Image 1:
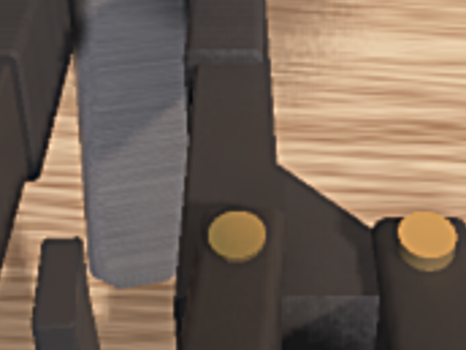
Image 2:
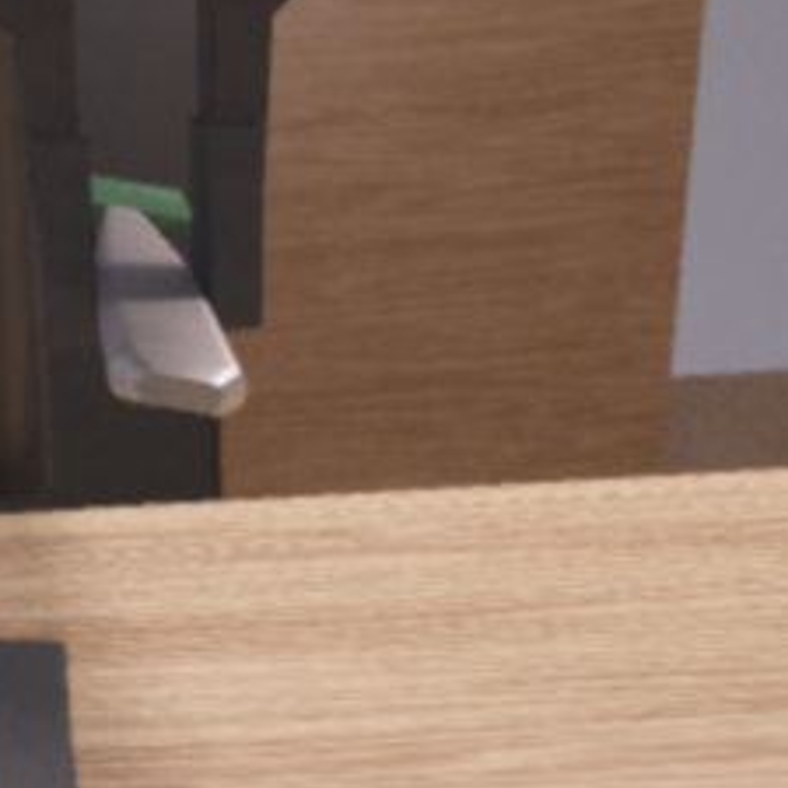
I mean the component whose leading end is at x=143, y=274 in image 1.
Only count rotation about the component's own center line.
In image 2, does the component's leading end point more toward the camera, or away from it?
toward
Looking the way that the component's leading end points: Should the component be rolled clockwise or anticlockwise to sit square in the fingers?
clockwise
